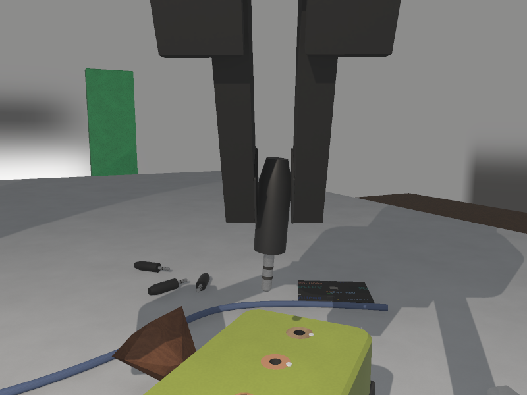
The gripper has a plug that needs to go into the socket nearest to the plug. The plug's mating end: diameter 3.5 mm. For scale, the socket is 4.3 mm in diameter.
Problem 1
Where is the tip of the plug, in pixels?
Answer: [266, 290]
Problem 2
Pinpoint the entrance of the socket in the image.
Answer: [275, 361]
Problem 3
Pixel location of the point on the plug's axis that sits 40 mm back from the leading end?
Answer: [276, 170]
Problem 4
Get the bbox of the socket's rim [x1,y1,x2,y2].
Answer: [269, 358, 281, 364]
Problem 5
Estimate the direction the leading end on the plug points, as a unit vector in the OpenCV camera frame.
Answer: [-0.08, 0.98, 0.19]
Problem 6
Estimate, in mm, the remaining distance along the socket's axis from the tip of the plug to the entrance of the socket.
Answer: 27 mm
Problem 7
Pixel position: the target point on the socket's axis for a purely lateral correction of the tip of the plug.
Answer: [275, 287]
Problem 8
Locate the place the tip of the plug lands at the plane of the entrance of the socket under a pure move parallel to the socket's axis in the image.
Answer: [266, 365]
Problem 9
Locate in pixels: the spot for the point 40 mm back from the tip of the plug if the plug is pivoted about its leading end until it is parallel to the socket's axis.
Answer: [266, 169]
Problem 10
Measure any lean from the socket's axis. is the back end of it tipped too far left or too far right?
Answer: right
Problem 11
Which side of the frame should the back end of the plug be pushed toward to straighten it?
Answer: Left
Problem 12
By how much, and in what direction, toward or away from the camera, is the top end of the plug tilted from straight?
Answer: 3° toward the camera
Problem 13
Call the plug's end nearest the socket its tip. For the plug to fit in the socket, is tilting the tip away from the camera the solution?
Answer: No
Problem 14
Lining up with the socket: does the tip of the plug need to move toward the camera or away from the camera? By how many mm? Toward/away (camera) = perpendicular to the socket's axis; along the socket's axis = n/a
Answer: Away, 2 mm
